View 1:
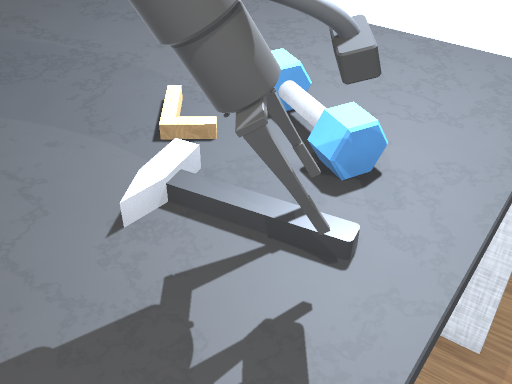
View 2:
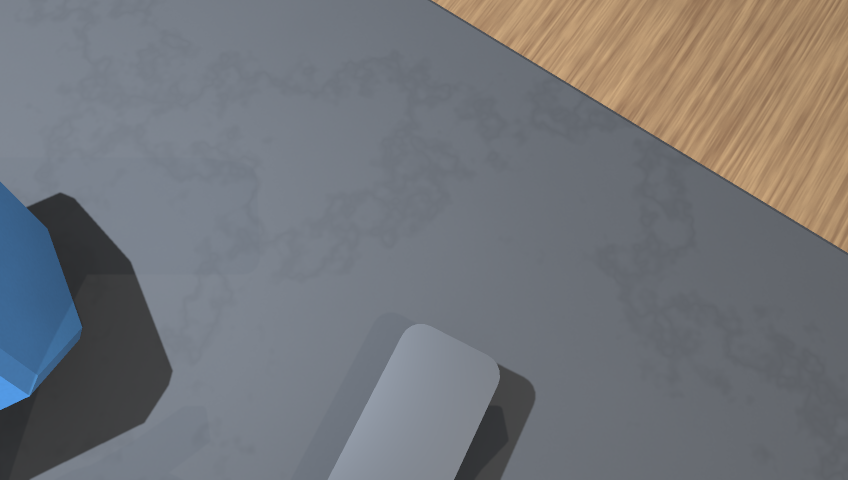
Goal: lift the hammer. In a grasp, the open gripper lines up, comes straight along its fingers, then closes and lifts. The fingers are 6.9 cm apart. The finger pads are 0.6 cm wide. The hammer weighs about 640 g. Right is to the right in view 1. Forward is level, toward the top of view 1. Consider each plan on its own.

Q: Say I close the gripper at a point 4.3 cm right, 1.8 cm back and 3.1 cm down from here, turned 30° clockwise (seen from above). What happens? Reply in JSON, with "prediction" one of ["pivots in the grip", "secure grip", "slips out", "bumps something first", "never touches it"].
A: {"prediction": "never touches it"}

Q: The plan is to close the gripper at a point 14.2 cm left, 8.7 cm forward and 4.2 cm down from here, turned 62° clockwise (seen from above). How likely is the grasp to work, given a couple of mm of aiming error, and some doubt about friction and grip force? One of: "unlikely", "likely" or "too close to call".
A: unlikely

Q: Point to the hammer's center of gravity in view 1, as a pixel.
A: [172, 179]
